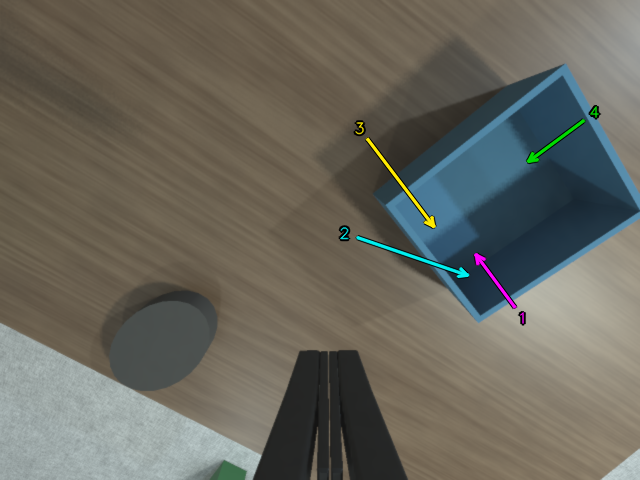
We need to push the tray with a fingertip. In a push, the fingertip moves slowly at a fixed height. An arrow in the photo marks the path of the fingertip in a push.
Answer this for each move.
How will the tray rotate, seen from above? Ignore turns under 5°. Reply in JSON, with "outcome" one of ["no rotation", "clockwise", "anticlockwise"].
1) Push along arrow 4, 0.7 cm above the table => {"outcome": "no rotation"}
